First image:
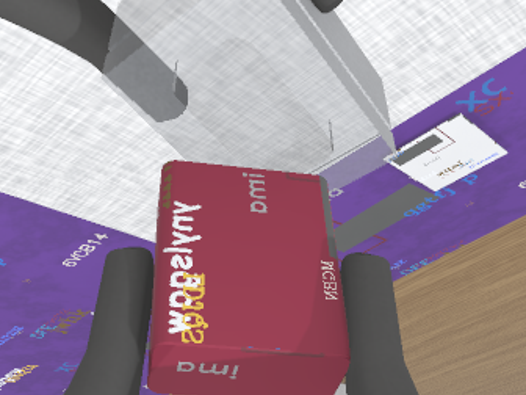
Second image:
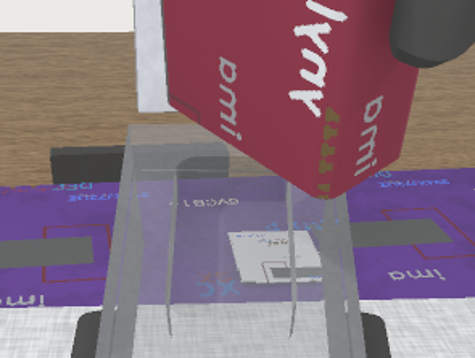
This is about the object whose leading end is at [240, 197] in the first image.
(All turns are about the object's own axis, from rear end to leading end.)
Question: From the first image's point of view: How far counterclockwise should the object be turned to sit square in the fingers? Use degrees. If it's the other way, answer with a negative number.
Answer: 9.1
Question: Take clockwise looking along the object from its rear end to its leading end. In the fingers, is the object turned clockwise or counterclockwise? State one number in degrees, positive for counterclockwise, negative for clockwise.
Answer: -9.1
